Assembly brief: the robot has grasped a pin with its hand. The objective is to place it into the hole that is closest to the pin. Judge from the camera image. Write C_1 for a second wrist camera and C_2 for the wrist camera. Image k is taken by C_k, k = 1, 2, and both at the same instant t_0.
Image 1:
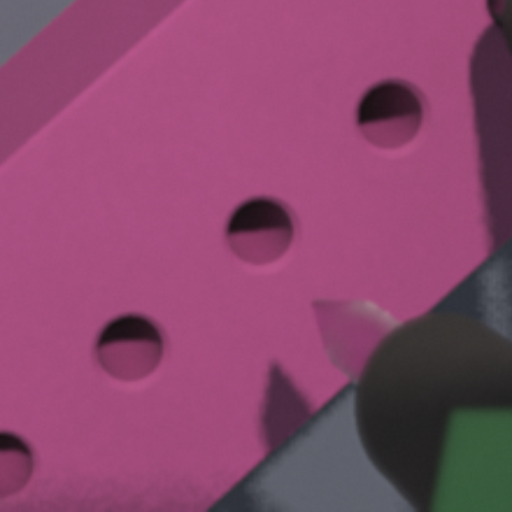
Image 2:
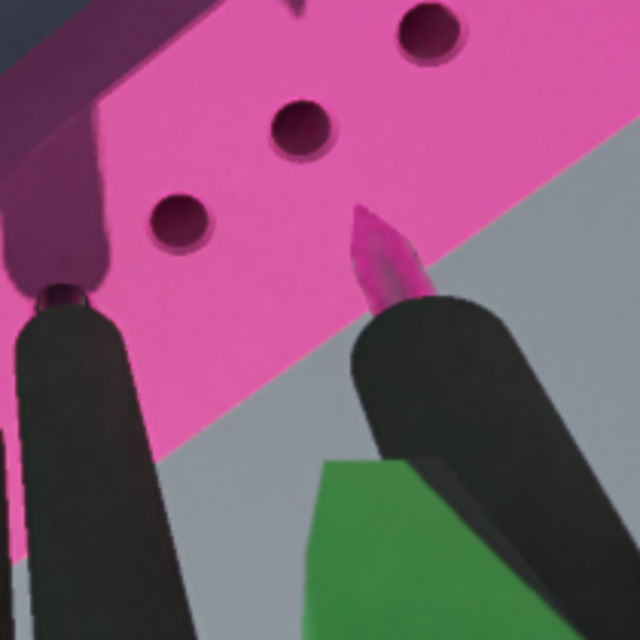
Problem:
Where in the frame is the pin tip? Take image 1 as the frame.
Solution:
[316, 304]
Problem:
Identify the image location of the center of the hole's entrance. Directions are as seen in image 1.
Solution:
[261, 234]
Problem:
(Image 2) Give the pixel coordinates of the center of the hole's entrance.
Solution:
[302, 130]
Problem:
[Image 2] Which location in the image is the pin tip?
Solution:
[358, 207]
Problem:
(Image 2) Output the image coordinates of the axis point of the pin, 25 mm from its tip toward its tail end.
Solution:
[504, 514]
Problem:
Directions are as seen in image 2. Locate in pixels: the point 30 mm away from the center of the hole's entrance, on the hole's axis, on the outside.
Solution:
[480, 357]
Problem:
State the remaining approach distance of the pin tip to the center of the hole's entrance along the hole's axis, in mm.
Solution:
12 mm
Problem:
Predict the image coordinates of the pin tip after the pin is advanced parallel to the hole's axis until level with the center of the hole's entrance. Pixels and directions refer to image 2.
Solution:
[304, 136]
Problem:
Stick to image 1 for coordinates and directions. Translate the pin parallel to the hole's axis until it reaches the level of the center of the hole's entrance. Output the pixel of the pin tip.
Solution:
[259, 227]
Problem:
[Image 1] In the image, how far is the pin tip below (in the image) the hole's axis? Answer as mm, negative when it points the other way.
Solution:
-1
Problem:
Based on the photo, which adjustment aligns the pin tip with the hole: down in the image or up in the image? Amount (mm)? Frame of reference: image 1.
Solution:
down, 1 mm
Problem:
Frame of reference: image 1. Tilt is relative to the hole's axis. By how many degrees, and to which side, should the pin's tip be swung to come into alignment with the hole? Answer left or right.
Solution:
4 degrees, right
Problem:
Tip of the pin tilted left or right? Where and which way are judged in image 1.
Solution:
Left
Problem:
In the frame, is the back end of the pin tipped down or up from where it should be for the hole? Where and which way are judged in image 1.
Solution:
up
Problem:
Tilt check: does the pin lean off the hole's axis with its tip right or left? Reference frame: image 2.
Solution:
right
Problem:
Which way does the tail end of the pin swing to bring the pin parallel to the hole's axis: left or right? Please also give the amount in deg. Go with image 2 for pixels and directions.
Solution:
right, 4°
